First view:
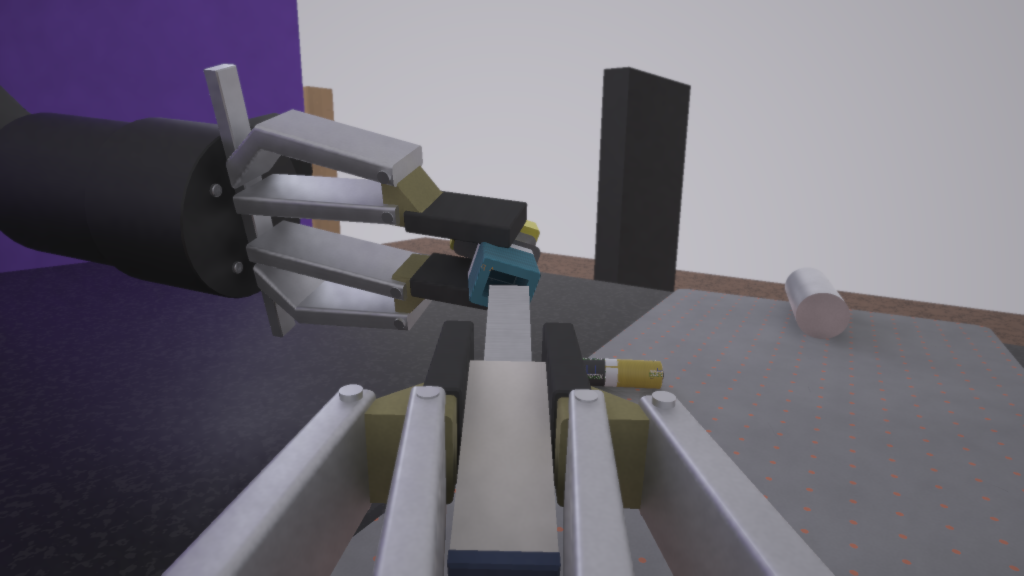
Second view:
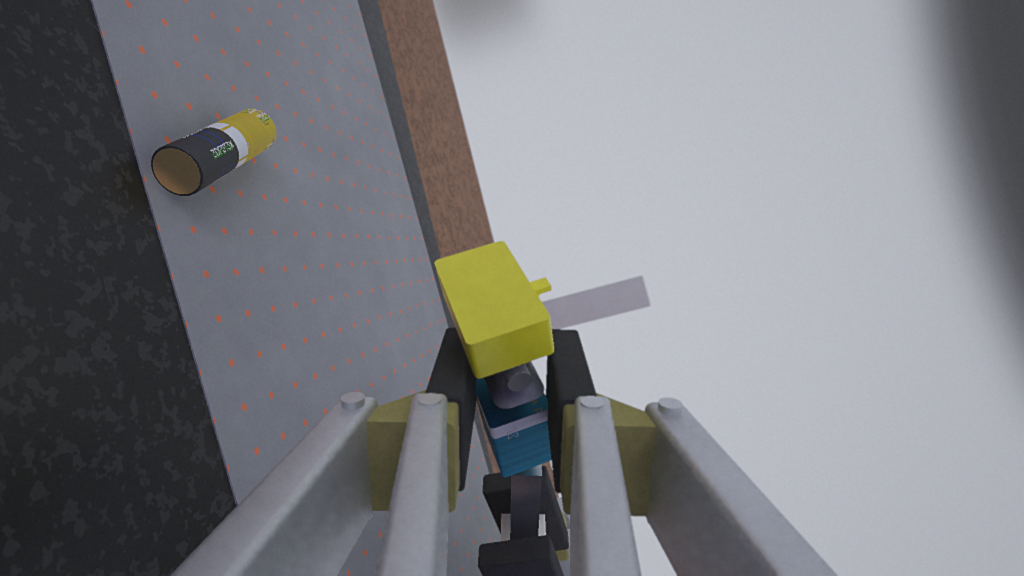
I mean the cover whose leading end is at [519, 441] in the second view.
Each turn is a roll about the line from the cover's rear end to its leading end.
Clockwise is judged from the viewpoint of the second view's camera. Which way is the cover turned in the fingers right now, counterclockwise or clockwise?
counterclockwise
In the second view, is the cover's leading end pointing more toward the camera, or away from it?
away
